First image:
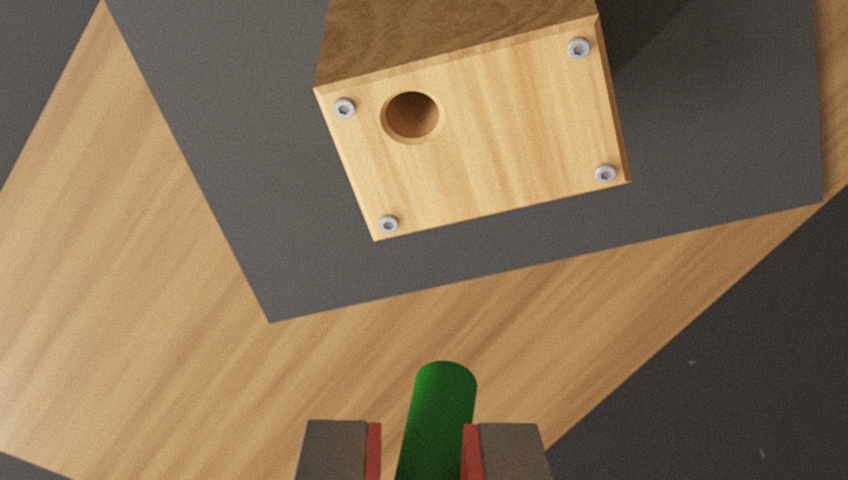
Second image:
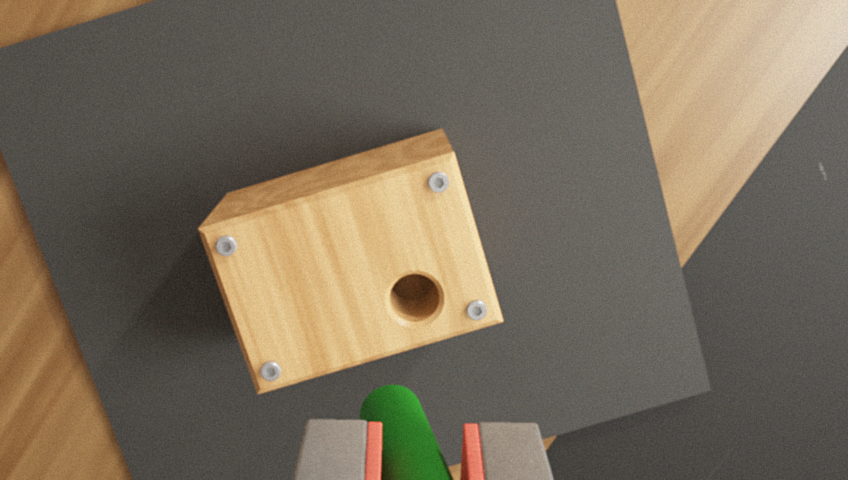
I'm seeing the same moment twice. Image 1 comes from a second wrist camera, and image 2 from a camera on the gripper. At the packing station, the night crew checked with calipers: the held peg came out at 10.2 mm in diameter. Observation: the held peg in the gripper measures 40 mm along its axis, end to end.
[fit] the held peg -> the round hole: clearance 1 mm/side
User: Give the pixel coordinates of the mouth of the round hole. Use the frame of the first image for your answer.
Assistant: [412, 117]
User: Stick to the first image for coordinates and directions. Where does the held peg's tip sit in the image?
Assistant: [447, 378]
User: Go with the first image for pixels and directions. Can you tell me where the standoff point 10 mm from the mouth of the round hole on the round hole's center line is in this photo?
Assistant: [411, 141]
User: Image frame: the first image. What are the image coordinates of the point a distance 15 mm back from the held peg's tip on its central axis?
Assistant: [435, 447]
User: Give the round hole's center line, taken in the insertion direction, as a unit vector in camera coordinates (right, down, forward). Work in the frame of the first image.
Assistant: [0.00, -0.60, 0.80]
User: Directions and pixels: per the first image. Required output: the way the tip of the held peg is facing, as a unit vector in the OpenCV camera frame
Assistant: [0.14, -0.59, 0.80]
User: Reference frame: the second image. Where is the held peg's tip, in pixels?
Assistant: [389, 410]
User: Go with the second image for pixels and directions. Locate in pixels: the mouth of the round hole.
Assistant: [414, 299]
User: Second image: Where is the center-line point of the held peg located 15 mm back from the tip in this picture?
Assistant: [403, 450]
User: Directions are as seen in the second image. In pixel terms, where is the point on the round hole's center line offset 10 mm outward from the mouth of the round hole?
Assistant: [416, 311]
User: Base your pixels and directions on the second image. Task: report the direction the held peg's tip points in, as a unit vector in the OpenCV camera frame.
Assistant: [-0.18, -0.23, 0.96]
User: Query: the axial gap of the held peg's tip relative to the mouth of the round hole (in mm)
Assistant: 77.4
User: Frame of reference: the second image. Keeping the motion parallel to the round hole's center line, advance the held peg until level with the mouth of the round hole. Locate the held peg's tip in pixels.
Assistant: [387, 284]
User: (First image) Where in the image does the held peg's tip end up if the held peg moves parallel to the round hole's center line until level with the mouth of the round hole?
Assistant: [441, 132]
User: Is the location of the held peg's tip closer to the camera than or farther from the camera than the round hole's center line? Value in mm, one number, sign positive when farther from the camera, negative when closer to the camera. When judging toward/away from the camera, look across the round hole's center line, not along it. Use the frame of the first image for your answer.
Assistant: 3.9
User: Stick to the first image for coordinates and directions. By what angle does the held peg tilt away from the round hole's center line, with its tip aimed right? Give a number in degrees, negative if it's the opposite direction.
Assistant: 8
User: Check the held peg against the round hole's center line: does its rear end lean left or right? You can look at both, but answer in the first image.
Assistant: left
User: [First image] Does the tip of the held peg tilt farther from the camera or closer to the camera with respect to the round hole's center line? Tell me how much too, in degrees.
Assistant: 1 deg farther
